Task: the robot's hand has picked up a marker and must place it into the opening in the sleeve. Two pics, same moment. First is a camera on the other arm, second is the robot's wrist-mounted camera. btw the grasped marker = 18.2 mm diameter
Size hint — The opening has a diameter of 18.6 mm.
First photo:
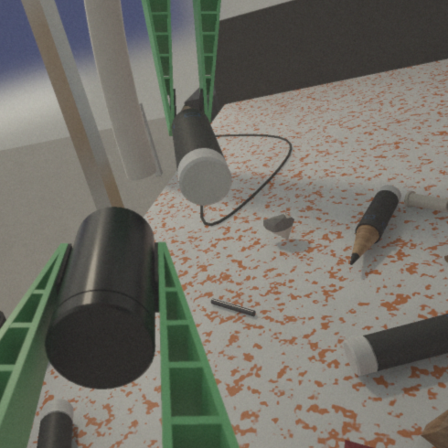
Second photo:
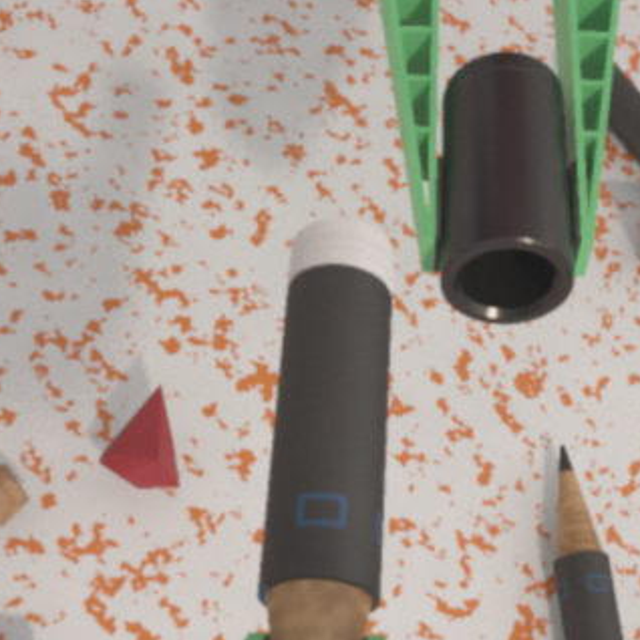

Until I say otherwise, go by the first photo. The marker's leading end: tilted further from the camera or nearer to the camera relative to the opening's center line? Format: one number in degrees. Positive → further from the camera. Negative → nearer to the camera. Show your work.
Leading end at (205, 182)
50 mm back along its center line: (193, 137)
If it were straight, that would be at (193, 137)
The difference has a component of 0.0 px further from the camera
At about 2.18 px/mm, that's 0.0 / 2.18 = 0.0 mm
Its tail end leans asin(0.0 / 50) = 0° that way
So: 0
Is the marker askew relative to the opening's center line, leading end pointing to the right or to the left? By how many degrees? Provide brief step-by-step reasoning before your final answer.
Leading end at (205, 182)
50 mm back along its center line: (193, 137)
If it were straight, that would be at (193, 137)
The difference has a component of 0.0 px to the right
At about 2.28 px/mm, that's 0.0 / 2.28 = 0.0 mm
Its tail end leans asin(0.0 / 50) = 0° that way
So: 0 deg
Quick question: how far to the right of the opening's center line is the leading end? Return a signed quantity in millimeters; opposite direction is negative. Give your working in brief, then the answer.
Leading end at (205, 182), opening at (115, 241)
Gap along the axis ≈ 7.6 mm
Pushed straight in, it lands at (208, 192)
Its miss has a component of 94.3 px to the right
Scale that way ≈ 3.02 px/mm
Offset = 94.3 / 3.02 = 31.2 mm
So: 31.2
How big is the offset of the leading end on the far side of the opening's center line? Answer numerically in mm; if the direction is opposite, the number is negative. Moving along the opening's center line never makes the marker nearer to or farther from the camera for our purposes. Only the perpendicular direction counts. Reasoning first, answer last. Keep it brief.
The first photo: leading end at (205, 182), opening at (115, 241)
The second photo: leading end at (343, 250), opening at (507, 285)
Let g be the gap along the axis, d the offset away from the first photo's camera, and s the offset to the right in the first photo
s ≈ 31.2 mm
In the first photo it looks 23.3 mm out along the axis: 0.51 g - 0.84 d + 0.16 s = 23.3
In the second photo it looks -7.2 mm out along the axis: 0.78 g + 0.62 d - 0.08 s = -7.2
Solving: g = 7.6 mm, d = -17.2 mm
So: -17.2
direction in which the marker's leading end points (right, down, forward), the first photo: [0.01, 0.38, -0.92]
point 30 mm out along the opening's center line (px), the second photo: (510, 415)
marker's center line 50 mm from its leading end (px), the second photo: (325, 502)
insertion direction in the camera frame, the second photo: [0.02, -0.89, 0.45]
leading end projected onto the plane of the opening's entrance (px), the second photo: (345, 217)
